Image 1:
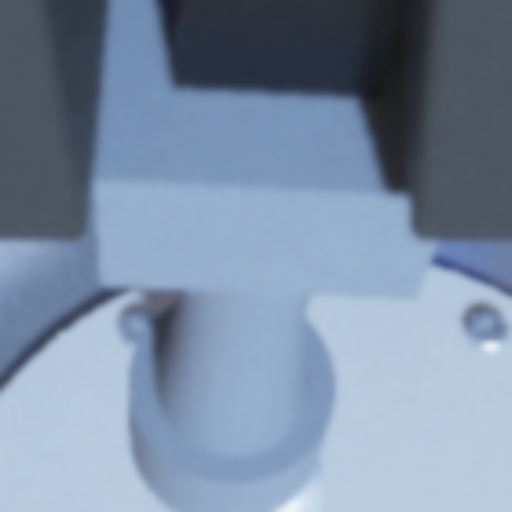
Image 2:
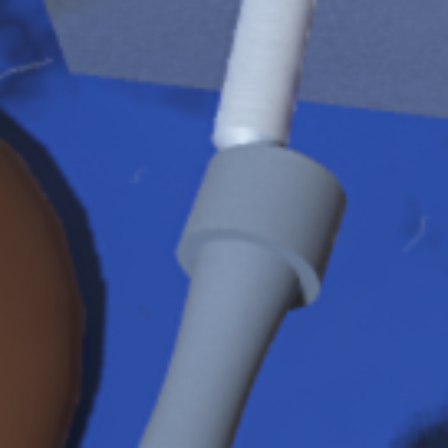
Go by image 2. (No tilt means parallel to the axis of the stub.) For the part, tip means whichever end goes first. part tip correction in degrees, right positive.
-7
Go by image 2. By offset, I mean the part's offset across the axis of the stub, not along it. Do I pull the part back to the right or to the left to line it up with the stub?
left
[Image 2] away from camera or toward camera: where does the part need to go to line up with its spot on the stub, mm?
toward camera, 1 mm
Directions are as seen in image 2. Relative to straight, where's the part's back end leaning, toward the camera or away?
It's leaning toward the camera.
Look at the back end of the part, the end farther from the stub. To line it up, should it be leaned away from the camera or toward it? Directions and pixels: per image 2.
Away
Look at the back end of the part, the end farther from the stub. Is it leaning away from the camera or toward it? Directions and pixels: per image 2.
Toward it
